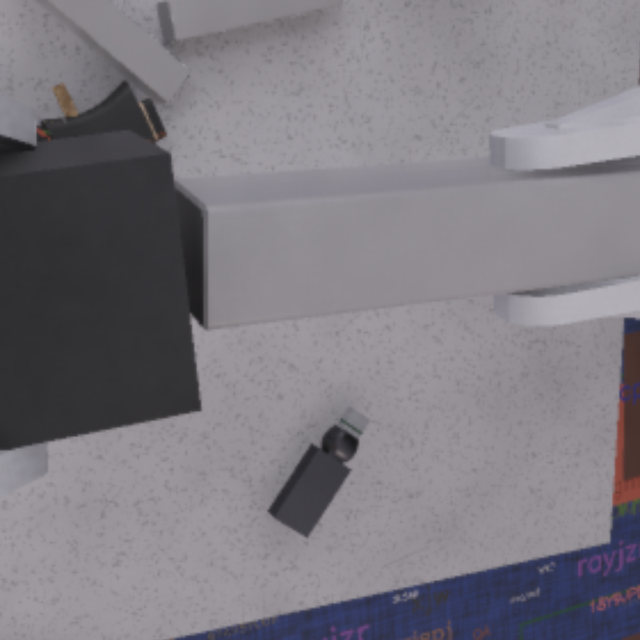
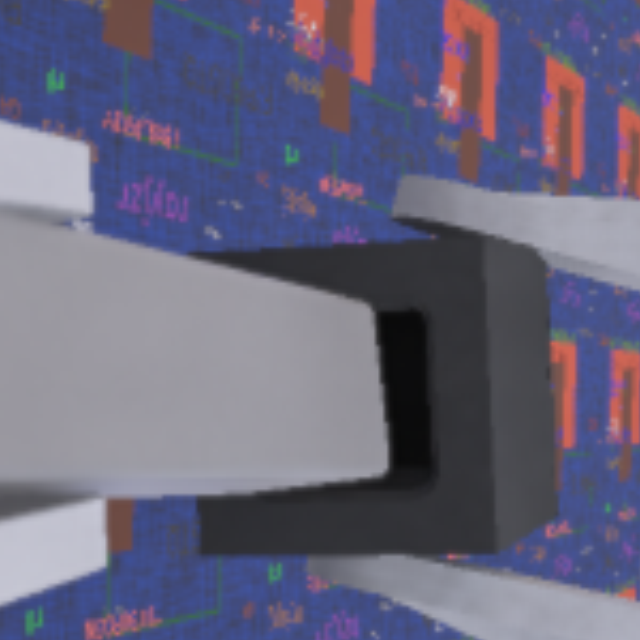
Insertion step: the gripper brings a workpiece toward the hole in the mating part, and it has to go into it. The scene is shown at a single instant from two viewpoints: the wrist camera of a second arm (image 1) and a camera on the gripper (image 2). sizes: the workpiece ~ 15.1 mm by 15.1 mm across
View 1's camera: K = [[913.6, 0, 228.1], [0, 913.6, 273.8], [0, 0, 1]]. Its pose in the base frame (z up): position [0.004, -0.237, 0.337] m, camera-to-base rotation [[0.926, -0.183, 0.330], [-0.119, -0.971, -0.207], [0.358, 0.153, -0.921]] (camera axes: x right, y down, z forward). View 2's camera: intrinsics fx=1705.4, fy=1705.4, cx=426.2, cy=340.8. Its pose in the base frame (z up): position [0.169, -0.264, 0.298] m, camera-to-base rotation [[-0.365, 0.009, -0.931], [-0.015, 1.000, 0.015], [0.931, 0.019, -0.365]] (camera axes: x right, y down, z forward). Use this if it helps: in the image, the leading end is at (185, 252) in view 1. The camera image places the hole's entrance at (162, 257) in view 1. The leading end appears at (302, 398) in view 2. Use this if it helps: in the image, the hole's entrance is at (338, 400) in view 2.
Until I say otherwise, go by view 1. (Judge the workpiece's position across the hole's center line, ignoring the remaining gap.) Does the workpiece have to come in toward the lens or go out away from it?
in

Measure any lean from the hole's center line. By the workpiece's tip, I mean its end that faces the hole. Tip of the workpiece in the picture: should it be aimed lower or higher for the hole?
lower

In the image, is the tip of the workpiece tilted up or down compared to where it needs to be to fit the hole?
up

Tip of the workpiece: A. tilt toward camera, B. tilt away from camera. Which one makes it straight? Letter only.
B

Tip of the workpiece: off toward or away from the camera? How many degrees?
Toward, 5°

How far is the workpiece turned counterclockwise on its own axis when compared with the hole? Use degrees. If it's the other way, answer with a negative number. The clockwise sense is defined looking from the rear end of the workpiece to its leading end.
6

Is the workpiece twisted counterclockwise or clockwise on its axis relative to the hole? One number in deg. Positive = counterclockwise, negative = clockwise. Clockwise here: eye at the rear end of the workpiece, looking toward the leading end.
6

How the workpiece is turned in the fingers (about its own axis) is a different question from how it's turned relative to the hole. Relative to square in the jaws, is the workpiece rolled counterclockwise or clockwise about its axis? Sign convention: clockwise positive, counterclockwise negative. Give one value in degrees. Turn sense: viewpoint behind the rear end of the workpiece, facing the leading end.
-6
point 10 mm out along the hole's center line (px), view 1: (244, 244)
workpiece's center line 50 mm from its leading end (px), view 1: (537, 218)
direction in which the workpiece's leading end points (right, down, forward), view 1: [-0.95, 0.10, -0.31]
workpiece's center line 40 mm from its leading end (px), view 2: (58, 374)
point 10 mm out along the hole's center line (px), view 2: (301, 405)
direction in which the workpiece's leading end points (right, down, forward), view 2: [0.32, 0.07, 0.94]
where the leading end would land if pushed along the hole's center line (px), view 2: (313, 396)
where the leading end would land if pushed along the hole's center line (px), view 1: (159, 257)
